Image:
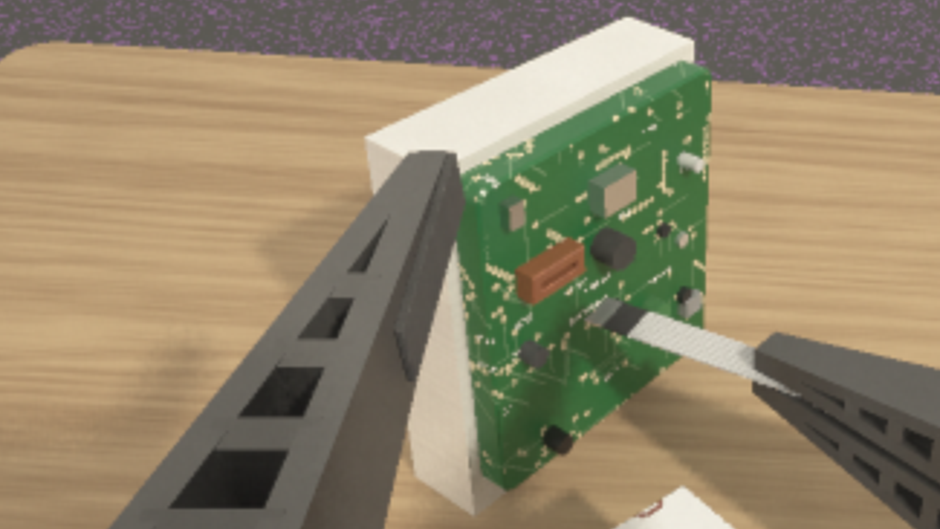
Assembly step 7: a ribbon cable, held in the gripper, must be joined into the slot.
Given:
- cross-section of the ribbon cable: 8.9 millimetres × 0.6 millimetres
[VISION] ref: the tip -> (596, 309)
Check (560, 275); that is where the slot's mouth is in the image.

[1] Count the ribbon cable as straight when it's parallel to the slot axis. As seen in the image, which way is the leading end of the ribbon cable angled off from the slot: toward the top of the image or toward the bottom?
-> bottom
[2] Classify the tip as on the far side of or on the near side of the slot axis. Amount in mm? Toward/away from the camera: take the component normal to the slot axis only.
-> far side, 8.1 mm
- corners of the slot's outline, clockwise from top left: (542, 283), (577, 260), (577, 268), (543, 290)
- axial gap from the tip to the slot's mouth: 6.3 mm
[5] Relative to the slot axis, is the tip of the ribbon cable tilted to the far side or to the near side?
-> near side
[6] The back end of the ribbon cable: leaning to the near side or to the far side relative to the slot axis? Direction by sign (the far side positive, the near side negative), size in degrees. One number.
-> 9
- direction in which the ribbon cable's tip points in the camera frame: [-0.90, -0.28, 0.33]
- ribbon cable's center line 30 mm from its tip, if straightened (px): (710, 369)
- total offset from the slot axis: 8.5 mm
